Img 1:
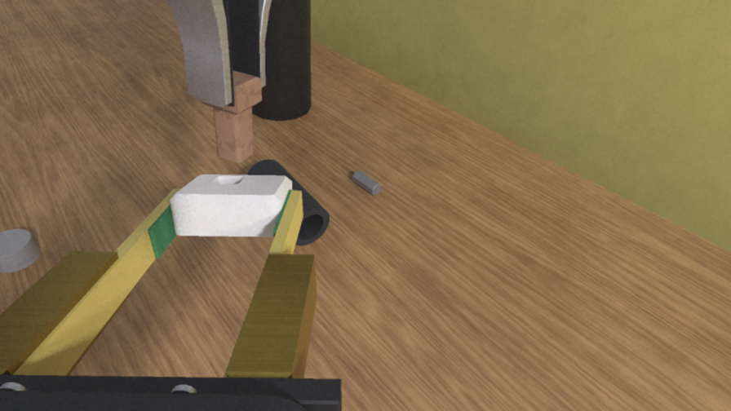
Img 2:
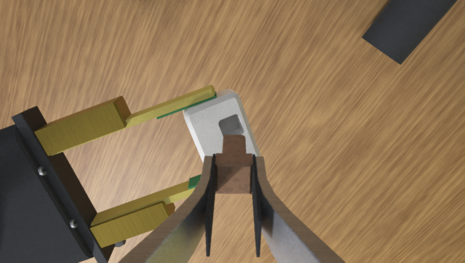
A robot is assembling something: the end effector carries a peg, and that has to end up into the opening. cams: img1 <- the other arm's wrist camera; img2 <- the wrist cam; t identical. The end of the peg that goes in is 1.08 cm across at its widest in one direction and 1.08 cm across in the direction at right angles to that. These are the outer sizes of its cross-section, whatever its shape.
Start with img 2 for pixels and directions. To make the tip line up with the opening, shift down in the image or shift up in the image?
up

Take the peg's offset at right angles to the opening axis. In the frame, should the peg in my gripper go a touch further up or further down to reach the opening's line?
up

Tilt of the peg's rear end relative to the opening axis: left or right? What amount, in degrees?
left, 11°

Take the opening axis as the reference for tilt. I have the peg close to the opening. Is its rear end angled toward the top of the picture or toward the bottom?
Bottom

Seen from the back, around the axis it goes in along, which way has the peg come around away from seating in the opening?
Clockwise

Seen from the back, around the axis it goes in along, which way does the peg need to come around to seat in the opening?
Counterclockwise

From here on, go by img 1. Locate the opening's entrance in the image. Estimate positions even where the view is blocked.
(228,179)

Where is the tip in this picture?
(235,154)

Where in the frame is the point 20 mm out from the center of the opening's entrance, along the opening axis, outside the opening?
(222,131)

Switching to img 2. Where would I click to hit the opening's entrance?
(231,127)

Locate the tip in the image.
(234,144)

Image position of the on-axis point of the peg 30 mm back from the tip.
(233,178)

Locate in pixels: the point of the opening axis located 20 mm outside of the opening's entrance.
(239,137)

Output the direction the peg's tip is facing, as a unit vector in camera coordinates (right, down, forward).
[0.01, -0.44, 0.90]

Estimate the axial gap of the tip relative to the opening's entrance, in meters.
0.0114 m

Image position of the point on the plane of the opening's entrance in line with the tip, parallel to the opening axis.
(230,138)

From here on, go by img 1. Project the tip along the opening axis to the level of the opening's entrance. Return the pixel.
(238,182)

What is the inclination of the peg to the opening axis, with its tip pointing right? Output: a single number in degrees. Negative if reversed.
-2
